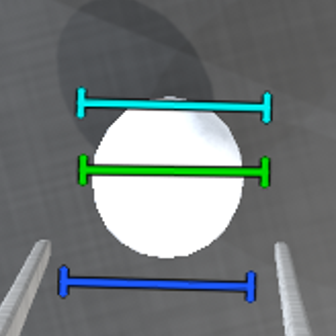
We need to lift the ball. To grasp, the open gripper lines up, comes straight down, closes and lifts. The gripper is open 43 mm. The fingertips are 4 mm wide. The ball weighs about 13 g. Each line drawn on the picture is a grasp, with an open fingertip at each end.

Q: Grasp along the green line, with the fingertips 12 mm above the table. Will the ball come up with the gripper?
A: Yes
